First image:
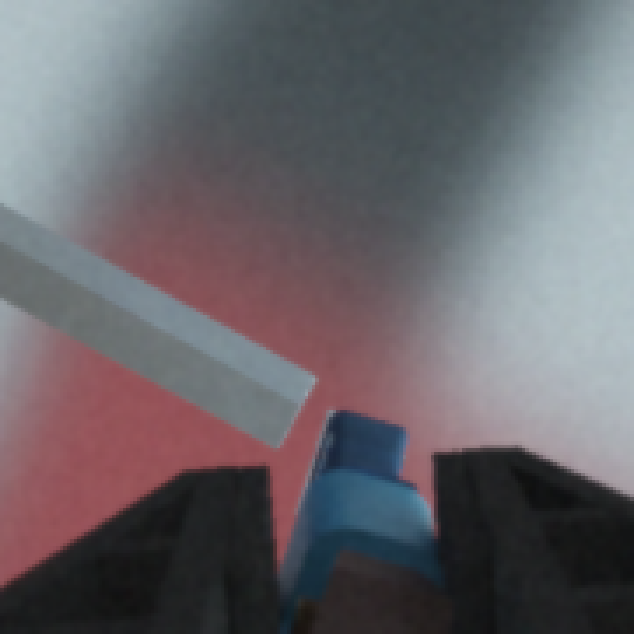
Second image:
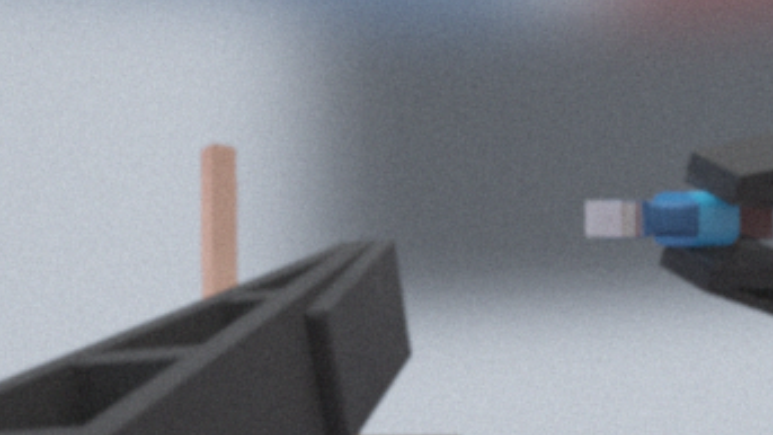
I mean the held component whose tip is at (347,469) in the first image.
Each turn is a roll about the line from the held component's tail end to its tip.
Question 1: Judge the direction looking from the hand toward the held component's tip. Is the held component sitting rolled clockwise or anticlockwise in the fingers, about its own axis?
clockwise
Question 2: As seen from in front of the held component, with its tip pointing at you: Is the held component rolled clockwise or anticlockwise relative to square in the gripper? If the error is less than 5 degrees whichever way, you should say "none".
anticlockwise
